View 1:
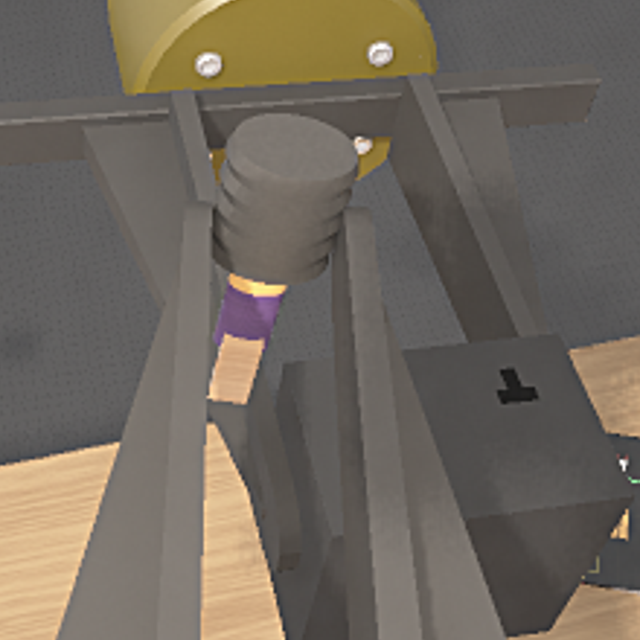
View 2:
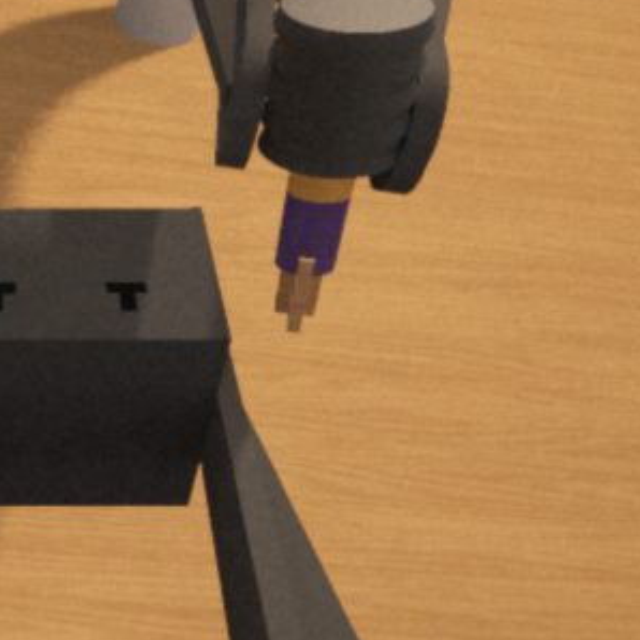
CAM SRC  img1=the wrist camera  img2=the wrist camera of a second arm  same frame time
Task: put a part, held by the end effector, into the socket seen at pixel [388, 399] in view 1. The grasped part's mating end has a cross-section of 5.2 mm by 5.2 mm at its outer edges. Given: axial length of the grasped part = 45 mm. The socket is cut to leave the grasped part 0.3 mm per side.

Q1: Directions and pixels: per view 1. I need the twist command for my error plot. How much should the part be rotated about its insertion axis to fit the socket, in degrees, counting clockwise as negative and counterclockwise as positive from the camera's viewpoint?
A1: 14°
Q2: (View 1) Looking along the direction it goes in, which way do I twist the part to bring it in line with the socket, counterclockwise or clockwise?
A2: Twist it 14° counterclockwise.
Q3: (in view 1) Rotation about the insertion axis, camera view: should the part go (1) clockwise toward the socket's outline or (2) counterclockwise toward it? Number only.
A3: 2
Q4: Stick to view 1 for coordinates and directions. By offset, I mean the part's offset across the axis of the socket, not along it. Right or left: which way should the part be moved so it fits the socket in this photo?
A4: right
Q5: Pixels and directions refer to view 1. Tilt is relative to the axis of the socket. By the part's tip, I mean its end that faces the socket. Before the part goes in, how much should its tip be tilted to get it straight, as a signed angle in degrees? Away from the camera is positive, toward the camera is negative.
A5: +2°
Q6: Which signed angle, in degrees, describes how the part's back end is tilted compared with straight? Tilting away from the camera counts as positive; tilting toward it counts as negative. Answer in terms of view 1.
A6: +2°
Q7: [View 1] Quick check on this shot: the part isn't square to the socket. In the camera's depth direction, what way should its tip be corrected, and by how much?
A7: Away from the camera, 2°
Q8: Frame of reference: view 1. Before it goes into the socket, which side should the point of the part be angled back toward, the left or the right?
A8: It should be angled back toward the right.
